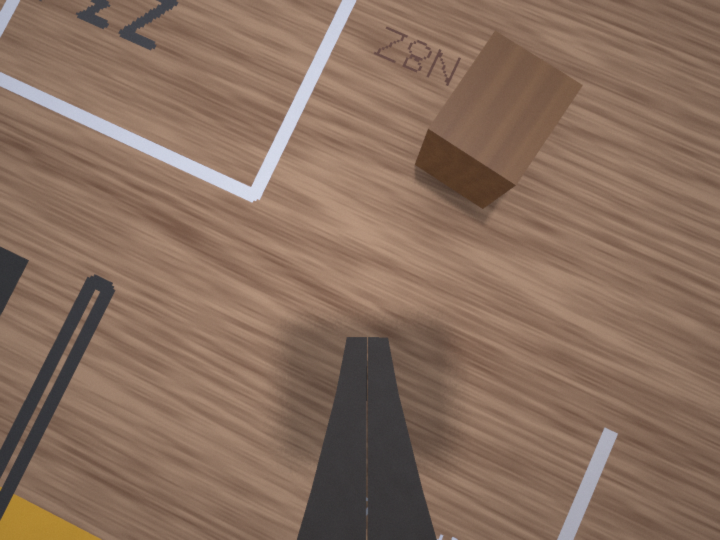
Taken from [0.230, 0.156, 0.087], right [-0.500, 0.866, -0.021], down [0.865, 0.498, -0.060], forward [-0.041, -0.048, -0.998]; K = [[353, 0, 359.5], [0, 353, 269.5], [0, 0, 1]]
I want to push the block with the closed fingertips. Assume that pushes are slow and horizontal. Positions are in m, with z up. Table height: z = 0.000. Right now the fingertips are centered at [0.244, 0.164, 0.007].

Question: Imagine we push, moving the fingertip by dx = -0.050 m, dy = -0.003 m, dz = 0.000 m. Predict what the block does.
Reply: It slides along with almost no turn.

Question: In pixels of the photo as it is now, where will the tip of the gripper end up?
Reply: [465, 163]

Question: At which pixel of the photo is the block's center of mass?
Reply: [488, 129]
